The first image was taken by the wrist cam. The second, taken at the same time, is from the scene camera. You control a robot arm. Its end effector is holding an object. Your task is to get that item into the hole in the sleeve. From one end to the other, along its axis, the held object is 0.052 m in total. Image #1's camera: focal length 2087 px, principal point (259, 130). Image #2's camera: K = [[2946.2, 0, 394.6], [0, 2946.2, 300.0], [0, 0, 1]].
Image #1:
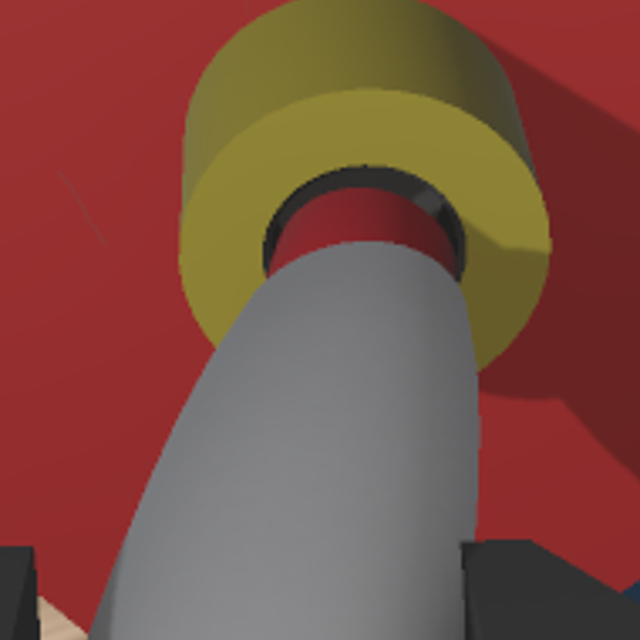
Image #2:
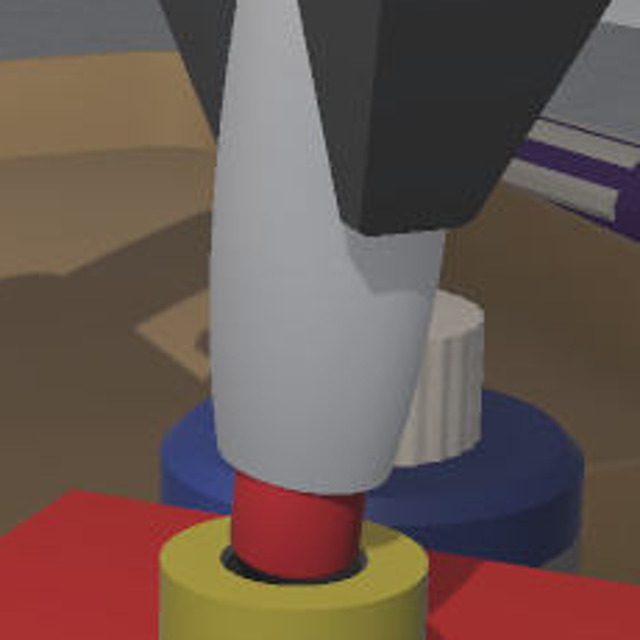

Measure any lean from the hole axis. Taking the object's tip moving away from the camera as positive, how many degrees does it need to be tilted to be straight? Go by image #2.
-10°
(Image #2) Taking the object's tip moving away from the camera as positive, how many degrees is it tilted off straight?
10°
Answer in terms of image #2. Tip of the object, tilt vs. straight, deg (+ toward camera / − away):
-10°
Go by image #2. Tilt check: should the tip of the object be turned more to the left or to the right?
right
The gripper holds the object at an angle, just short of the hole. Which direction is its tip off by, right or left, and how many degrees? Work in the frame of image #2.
Left, 4 degrees
